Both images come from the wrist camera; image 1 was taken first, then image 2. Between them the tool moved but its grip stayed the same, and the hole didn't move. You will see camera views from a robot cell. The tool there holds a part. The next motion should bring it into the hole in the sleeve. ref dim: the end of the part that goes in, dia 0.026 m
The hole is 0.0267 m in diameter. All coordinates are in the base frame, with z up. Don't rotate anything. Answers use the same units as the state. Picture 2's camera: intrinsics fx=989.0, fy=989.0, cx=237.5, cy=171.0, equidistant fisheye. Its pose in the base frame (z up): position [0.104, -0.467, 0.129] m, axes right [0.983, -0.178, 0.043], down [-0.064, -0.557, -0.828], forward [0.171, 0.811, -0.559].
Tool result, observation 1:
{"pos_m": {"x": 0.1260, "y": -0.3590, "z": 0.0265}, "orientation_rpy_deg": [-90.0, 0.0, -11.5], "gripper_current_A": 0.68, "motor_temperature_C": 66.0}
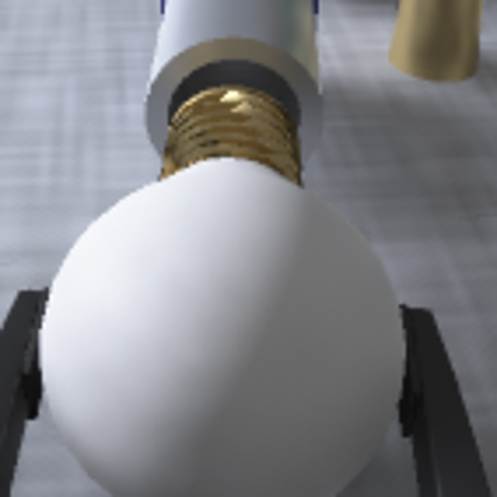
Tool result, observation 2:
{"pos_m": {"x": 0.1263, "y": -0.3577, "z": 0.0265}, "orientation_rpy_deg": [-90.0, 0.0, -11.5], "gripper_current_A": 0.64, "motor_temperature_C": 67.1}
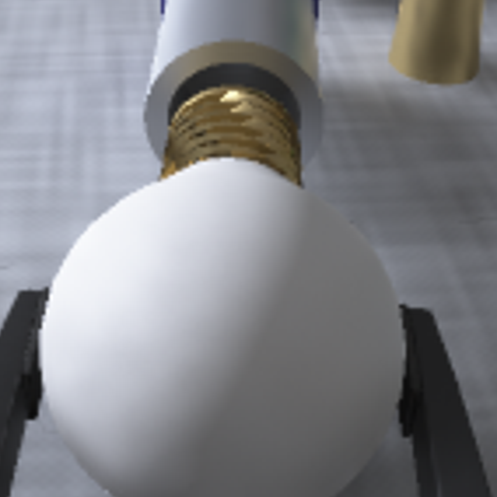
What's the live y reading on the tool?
-0.3577 m

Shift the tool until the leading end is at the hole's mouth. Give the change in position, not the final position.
{"x": 0.0015, "y": 0.0072, "z": -0.0001}

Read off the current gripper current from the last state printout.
0.64 A
